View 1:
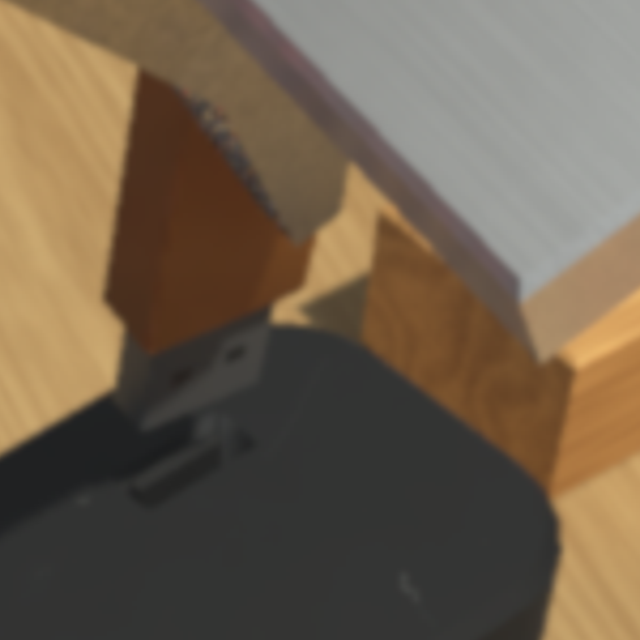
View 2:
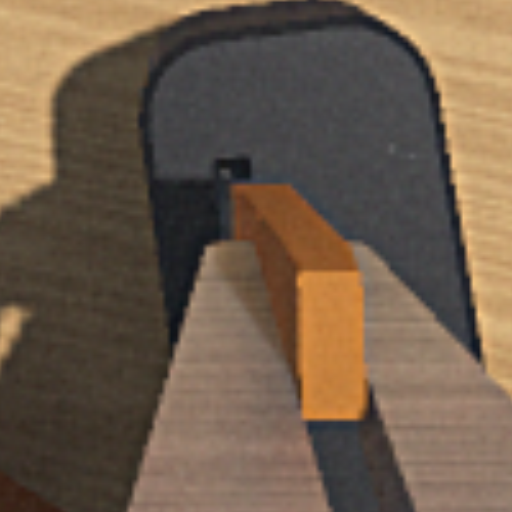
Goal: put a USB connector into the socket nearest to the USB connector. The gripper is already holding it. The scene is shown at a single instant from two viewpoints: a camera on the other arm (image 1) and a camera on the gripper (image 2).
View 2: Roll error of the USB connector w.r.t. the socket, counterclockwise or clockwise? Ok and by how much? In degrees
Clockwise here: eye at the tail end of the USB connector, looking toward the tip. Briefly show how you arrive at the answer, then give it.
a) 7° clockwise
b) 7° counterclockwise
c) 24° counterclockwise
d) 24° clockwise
Across its tip, its midline runs from [227, 228] to [262, 228]
Matched to the socket, that would run from [227, 230] to [262, 225]
So it's rolled about 7° clockwise
=> a
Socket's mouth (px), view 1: [183, 460]
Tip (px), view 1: [184, 390]
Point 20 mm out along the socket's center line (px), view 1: [194, 292]
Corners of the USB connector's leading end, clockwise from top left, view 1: [110, 397], [228, 347], [258, 383], [139, 434]
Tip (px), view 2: [244, 228]
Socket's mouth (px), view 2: [238, 206]
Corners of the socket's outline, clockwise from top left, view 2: [211, 160], [250, 155], [265, 252], [225, 257]
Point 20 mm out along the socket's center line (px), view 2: [245, 243]
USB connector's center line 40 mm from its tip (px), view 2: [312, 318]
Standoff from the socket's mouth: 9.4 mm
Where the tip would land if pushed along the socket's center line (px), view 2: [241, 211]
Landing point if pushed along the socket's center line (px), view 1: [180, 466]
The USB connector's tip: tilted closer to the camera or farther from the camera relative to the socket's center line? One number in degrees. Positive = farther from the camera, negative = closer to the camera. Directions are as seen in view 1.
+5
